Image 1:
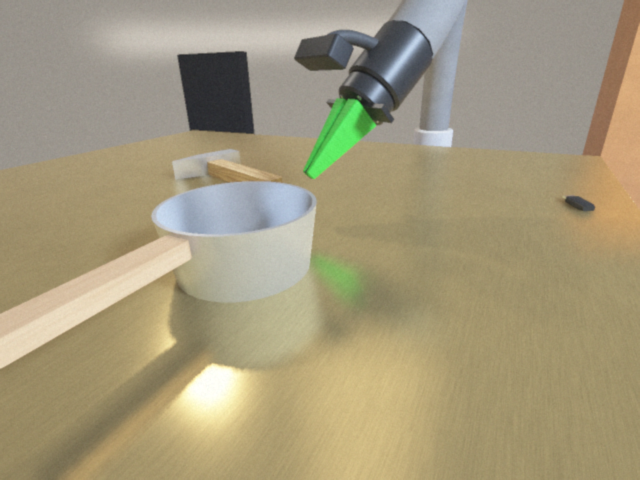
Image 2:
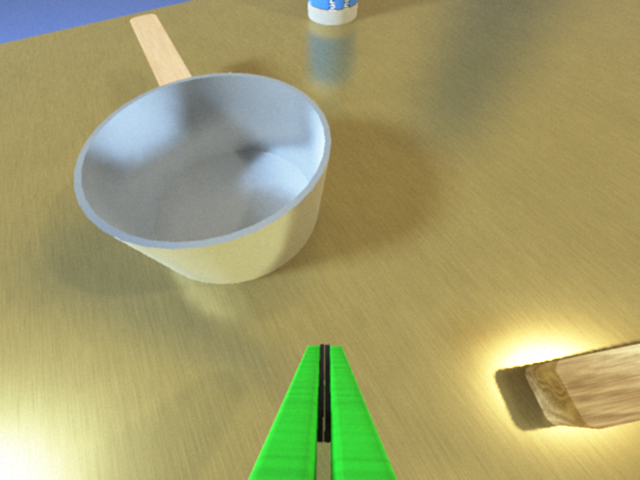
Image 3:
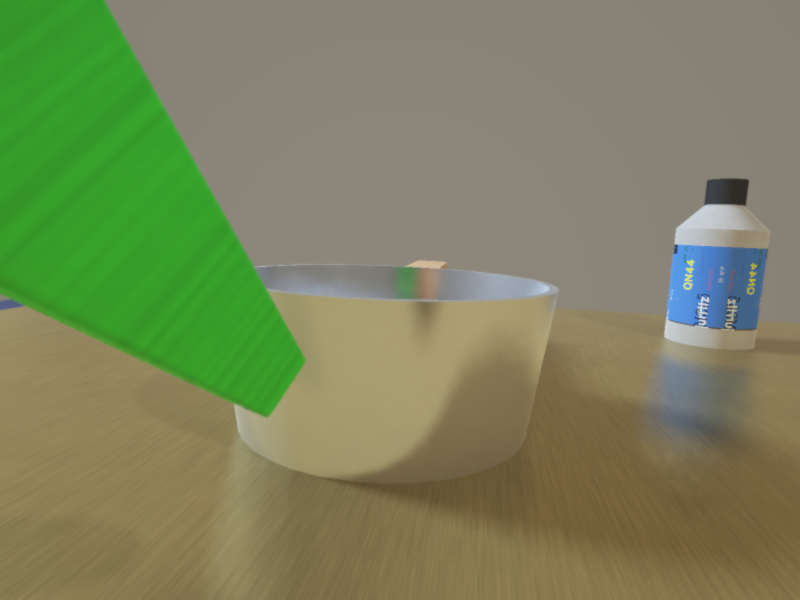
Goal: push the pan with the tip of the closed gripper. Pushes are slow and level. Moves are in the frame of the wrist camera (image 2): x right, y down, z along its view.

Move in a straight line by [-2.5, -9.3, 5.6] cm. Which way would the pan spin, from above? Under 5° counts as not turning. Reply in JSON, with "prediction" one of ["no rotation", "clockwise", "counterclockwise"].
{"prediction": "counterclockwise"}
